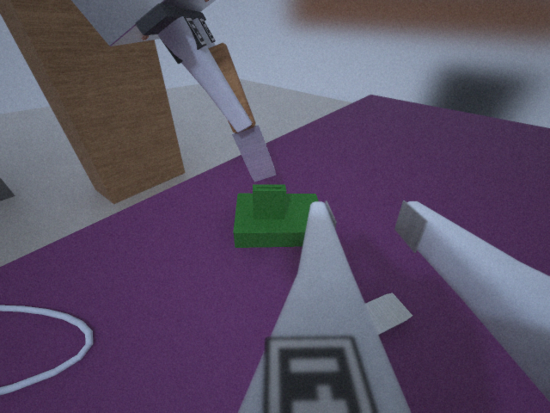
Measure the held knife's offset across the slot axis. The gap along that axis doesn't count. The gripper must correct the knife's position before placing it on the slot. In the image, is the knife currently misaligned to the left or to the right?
To the left
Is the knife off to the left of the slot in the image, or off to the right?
It's off to the left.
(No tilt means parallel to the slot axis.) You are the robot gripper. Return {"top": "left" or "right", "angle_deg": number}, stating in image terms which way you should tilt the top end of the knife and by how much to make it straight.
{"top": "right", "angle_deg": 21}
